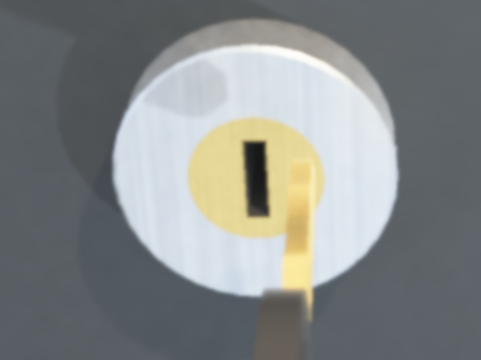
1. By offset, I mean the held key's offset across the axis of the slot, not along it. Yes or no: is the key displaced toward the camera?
Yes

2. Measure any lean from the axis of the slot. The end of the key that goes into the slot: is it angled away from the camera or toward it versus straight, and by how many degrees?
Toward the camera, 5°

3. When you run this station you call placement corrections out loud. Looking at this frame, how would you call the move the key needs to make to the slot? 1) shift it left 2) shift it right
1

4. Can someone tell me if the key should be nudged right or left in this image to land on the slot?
It should be nudged left.

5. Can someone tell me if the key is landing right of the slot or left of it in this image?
It's landing right of it.
